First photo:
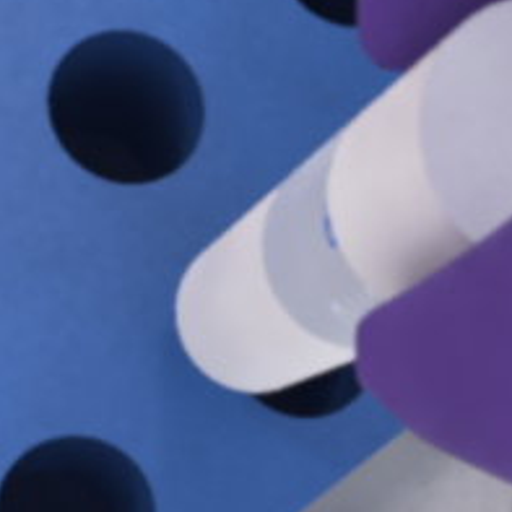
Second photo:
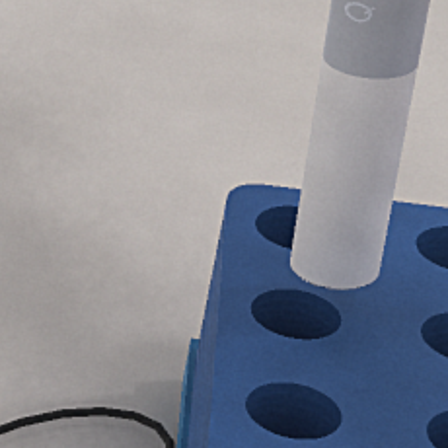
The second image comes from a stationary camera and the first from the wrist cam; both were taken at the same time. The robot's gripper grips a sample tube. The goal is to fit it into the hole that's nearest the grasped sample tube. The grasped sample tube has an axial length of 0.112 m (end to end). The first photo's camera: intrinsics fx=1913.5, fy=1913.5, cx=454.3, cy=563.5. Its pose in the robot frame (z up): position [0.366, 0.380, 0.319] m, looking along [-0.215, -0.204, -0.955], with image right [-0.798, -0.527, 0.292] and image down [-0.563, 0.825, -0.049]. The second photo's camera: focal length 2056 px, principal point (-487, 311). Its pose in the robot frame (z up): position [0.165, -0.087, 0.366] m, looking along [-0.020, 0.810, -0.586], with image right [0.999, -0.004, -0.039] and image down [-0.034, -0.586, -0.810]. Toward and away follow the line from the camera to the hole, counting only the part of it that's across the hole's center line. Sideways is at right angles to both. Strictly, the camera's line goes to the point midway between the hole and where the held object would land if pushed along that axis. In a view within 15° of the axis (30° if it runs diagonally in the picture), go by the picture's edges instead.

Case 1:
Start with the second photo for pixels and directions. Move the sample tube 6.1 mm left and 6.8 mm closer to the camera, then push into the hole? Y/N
No. Tilt the sample tube's tail end 2.8° right, pivoting on its tip. Then make that move, and guide it straight in.
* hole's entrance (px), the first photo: (304, 342)
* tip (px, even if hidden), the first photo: (252, 314)
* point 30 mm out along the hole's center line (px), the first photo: (358, 302)
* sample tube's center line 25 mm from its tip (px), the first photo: (294, 289)
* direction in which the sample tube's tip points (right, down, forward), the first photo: [-0.29, -0.01, 0.96]
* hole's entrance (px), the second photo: (295, 313)
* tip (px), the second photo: (333, 269)
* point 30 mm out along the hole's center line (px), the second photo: (319, 209)
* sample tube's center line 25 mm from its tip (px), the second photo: (349, 178)
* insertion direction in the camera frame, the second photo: [0.04, 0.81, 0.59]
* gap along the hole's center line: 10.0 mm
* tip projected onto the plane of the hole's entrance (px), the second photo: (325, 303)
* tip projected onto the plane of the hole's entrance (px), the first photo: (238, 327)
